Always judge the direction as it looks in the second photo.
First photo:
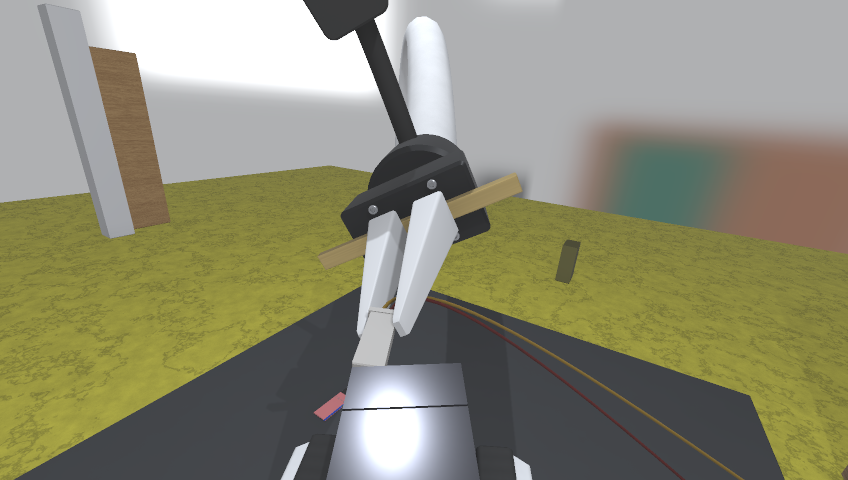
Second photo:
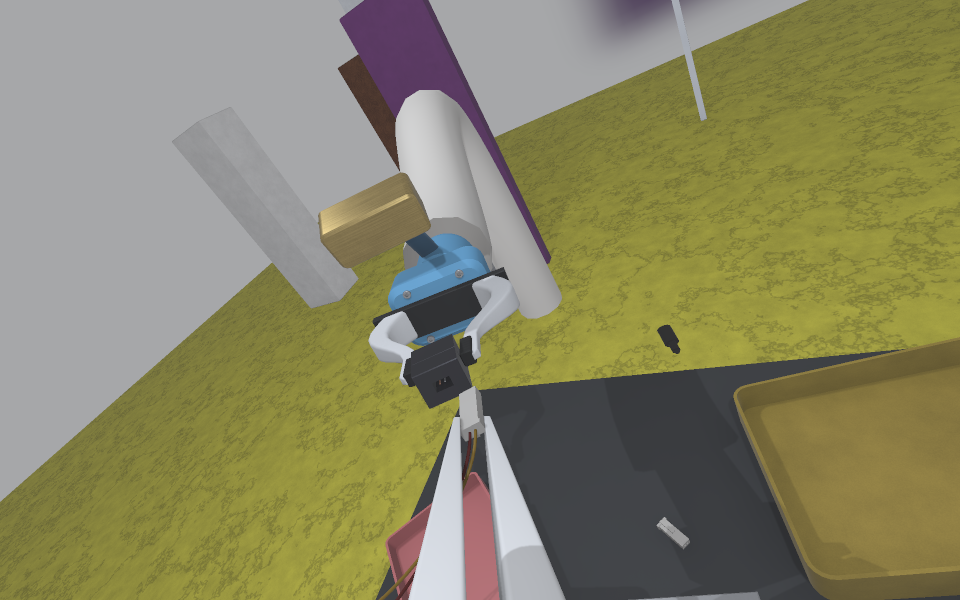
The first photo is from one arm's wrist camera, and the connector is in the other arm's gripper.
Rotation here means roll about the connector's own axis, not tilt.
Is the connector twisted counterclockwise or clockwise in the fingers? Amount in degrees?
31 deg counterclockwise
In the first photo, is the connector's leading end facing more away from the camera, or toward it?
Toward
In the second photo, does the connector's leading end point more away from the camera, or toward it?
Away
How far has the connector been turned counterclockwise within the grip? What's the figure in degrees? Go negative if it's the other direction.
31
